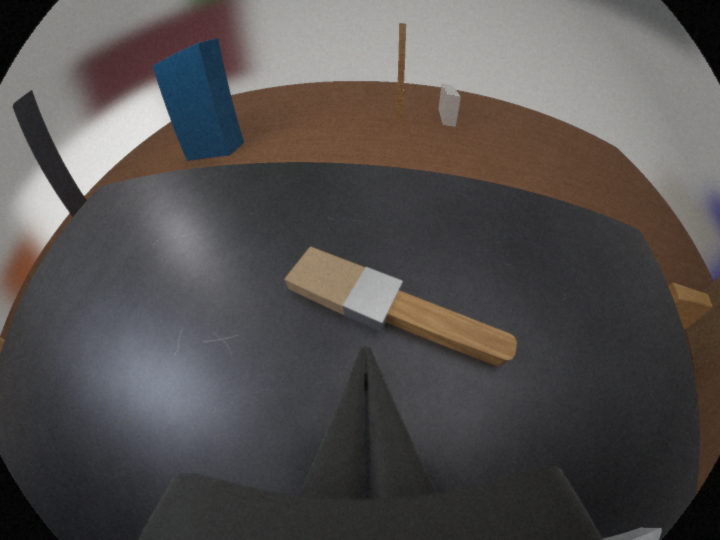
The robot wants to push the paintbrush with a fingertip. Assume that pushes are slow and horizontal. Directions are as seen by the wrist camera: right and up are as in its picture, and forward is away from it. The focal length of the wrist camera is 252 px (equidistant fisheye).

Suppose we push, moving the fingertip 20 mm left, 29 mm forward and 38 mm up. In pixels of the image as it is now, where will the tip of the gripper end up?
(334, 285)

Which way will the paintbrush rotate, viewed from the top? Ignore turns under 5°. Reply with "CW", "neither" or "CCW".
CW
